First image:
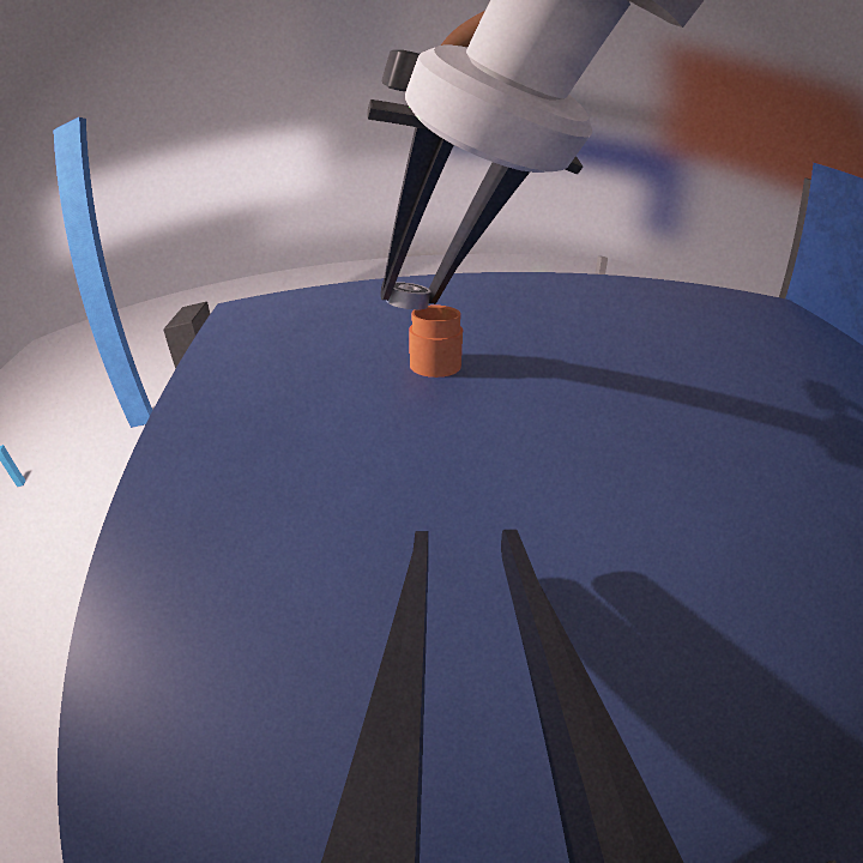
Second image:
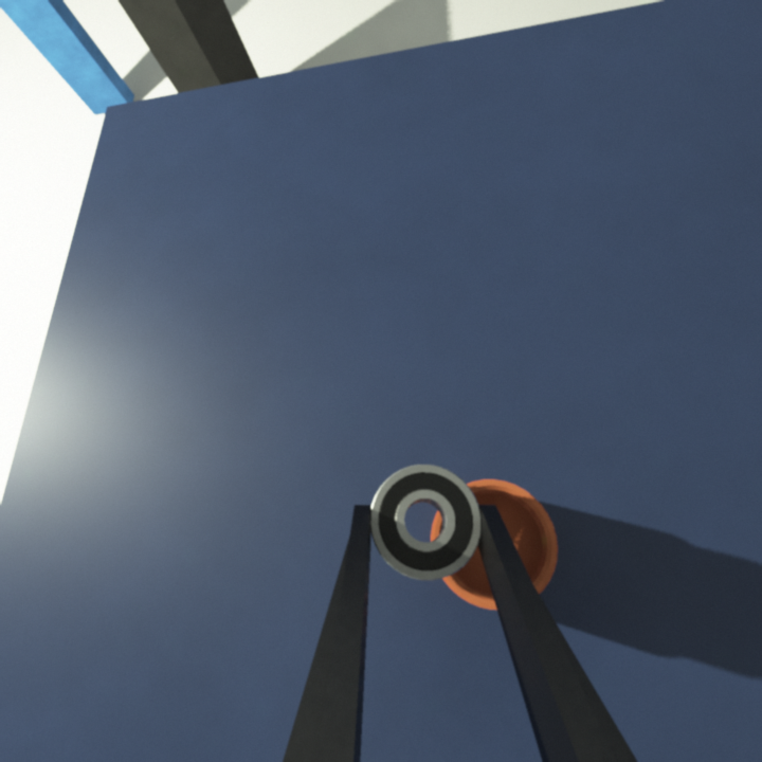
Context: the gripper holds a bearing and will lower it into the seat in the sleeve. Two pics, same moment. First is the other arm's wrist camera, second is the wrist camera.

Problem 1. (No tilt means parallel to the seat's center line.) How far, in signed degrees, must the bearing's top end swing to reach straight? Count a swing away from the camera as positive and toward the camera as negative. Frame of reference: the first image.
-3°
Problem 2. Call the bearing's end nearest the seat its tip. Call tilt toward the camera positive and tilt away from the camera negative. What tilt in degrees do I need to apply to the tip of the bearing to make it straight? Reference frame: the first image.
-3°
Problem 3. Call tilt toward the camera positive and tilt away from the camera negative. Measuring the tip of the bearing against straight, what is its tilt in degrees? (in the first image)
+3°
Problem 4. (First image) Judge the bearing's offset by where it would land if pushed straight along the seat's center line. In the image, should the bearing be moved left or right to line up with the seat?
Right
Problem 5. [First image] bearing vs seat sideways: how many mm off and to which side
19.0 mm, left
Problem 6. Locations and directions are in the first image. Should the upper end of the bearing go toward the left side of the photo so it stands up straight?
Yes
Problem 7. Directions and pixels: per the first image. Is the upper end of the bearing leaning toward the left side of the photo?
No
